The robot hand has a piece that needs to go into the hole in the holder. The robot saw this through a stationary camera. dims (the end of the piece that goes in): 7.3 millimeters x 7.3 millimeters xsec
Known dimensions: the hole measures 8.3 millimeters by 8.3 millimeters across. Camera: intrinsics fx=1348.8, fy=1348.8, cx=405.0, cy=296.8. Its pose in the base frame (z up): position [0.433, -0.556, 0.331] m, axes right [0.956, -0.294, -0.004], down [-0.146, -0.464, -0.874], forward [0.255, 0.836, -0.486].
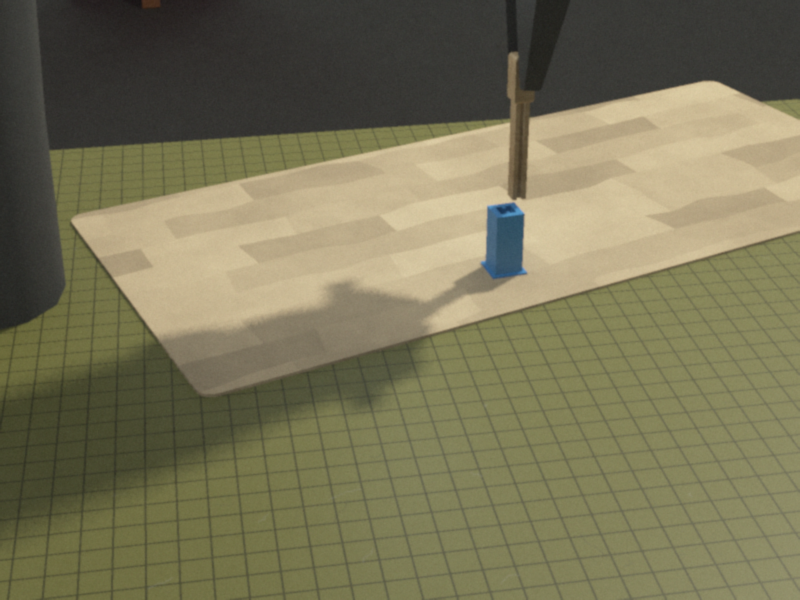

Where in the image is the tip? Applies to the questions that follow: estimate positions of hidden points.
[516, 197]

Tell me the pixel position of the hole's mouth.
[505, 209]

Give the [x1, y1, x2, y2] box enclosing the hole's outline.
[495, 205, 515, 213]

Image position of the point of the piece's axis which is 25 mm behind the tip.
[518, 152]

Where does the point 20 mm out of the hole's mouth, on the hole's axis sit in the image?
[507, 173]

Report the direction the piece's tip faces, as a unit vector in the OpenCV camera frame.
[0.00, 0.87, 0.49]

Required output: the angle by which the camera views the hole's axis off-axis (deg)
65

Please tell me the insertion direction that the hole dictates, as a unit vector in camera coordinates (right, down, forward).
[0.00, 0.87, 0.49]

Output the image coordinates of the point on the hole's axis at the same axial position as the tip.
[506, 205]

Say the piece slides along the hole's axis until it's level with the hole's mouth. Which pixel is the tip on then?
[516, 201]

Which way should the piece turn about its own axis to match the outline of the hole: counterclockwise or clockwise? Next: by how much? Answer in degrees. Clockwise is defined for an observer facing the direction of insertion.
Hard to tell from this view: probably between 27 deg clockwise and 6 deg counterclockwise. I'd look again from closer, or from another side.

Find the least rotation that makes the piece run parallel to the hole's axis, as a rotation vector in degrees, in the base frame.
[0, 0, 0]

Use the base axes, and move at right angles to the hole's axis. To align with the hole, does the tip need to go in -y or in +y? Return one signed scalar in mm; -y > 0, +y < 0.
7.2

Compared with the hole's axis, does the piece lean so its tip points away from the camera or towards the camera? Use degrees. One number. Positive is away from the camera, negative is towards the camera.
0

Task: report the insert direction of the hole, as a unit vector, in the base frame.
[0.00, 0.00, -1.00]

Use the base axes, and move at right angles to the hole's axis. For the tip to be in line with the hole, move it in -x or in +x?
-x

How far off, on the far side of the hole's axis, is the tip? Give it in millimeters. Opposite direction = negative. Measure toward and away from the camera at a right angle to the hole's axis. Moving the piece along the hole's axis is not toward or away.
9.9

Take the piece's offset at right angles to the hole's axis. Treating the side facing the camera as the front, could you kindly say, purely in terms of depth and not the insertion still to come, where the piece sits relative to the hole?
Behind it

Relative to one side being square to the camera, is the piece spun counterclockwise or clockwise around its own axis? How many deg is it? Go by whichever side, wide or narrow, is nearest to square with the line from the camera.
Hard to tell from this view: probably between 13 deg counterclockwise and 46 deg counterclockwise. I'd look again from closer, or from another side.

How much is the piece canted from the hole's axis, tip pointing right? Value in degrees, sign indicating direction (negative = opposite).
0
